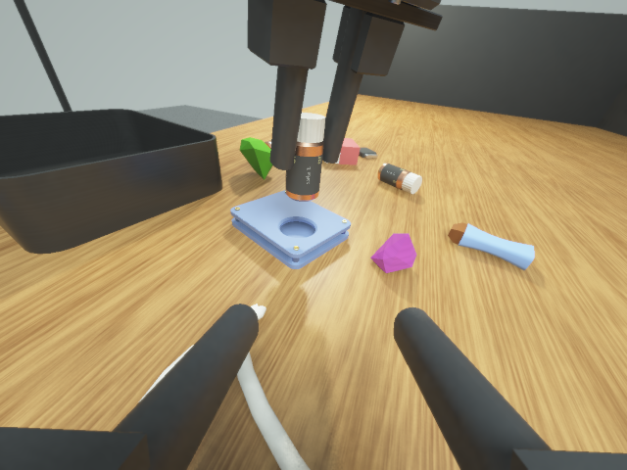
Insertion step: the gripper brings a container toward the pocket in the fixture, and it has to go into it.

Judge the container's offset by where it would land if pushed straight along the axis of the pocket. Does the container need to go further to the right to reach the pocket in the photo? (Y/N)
N
